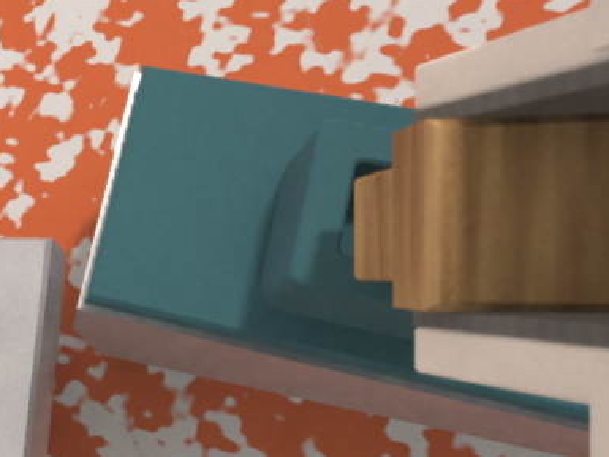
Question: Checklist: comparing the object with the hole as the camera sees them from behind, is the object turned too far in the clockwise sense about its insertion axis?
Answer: No
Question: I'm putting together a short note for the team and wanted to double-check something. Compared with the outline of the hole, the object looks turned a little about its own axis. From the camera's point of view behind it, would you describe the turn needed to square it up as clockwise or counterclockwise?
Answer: Clockwise
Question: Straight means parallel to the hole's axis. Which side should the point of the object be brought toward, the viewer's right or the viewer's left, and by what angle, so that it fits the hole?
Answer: The viewer's left, 2°
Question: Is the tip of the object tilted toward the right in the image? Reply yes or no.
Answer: yes
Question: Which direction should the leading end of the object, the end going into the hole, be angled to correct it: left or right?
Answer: left
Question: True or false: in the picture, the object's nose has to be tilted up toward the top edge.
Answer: False
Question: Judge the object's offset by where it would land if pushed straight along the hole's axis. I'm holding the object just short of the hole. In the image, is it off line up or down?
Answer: down
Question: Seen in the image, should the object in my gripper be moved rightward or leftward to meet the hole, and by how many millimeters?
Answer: Rightward, 2.6 mm
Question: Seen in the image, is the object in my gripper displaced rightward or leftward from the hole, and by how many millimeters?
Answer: Leftward, 2.6 mm
